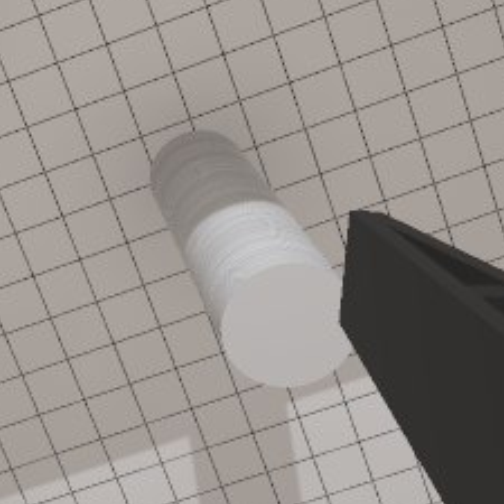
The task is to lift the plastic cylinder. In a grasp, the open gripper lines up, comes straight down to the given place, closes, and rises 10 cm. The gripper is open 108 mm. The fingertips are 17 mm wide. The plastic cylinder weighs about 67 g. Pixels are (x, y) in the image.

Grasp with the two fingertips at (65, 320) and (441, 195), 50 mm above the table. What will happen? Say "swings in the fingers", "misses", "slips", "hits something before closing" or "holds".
holds
